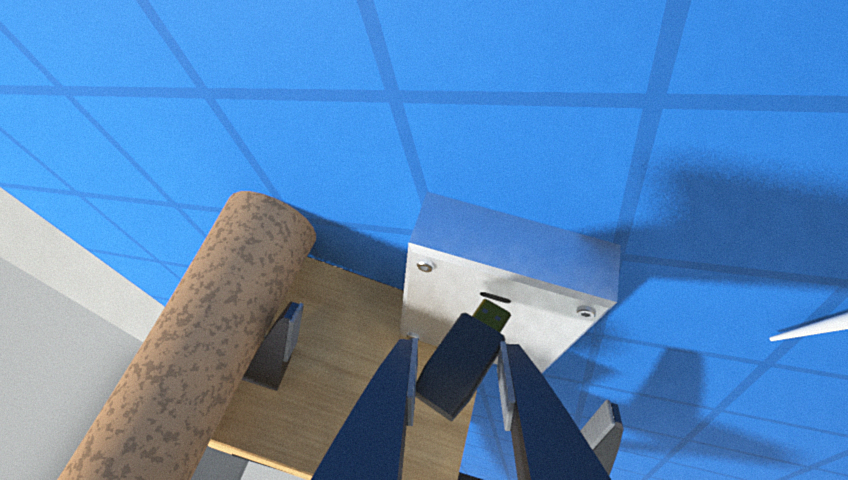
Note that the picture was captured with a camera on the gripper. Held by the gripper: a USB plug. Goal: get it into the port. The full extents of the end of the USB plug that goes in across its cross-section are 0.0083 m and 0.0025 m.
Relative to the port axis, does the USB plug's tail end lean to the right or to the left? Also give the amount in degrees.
19° left

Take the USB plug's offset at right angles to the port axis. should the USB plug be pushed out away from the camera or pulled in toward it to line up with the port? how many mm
pushed out away from the camera, 6 mm

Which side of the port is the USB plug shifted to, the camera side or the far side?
The camera side, 6 mm.

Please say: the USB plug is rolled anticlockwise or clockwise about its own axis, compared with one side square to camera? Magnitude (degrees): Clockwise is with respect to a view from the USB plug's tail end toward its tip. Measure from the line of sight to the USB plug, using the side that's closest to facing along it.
9° anticlockwise

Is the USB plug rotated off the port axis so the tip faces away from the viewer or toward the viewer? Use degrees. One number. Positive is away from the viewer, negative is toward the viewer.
1

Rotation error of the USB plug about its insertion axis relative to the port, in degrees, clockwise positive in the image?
-7

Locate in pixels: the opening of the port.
(495, 297)

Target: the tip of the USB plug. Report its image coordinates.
(497, 306)

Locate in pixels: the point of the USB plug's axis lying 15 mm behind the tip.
(466, 353)

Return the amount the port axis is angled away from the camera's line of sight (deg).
63

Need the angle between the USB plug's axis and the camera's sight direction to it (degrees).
64

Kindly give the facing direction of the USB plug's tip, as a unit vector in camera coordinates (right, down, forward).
[0.57, -0.69, 0.46]

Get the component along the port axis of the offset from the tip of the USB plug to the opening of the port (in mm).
6

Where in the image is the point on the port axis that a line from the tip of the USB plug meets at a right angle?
(491, 316)

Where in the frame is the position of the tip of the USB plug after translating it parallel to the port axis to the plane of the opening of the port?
(501, 287)
